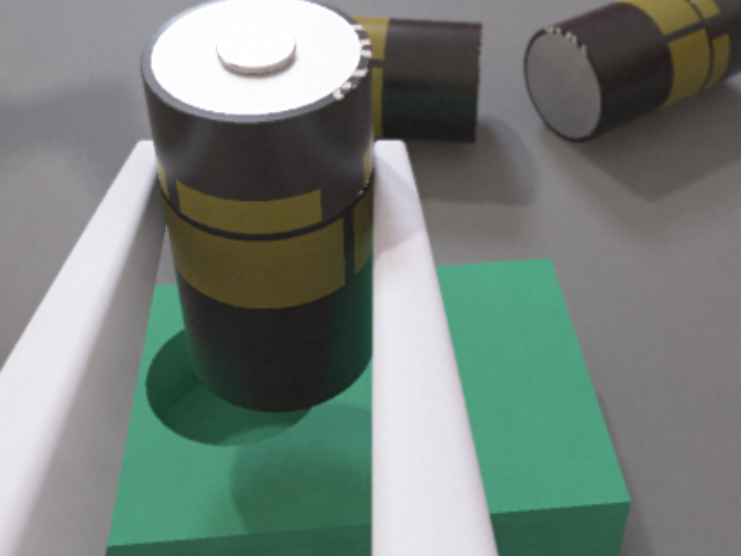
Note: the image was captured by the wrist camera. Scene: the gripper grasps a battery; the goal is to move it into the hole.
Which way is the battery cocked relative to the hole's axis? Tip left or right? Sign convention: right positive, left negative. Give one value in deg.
0.7
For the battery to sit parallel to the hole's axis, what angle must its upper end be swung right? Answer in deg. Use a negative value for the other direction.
0.7
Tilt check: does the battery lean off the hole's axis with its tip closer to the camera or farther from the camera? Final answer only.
farther
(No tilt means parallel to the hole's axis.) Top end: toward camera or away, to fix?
away
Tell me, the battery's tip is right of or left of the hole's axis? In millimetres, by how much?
right, 9.1 mm
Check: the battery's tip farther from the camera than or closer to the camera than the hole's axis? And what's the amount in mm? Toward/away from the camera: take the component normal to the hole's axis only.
closer, 9.2 mm
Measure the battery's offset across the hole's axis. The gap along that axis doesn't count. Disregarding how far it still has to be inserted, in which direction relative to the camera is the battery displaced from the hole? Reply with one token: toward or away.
toward
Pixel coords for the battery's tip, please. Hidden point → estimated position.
(282, 339)
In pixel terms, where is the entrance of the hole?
(235, 375)
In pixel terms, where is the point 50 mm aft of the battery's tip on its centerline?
(262, 113)
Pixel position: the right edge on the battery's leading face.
(374, 328)
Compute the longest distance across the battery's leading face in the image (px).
187 px
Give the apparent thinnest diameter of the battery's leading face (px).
139 px
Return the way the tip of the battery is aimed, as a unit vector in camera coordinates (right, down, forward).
[0.01, 0.76, 0.65]
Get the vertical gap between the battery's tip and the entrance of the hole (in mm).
17.5 mm
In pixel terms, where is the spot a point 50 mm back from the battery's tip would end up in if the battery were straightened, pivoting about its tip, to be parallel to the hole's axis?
(264, 104)
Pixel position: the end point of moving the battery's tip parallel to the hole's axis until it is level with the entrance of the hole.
(287, 406)
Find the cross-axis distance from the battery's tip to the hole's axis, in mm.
12.9 mm
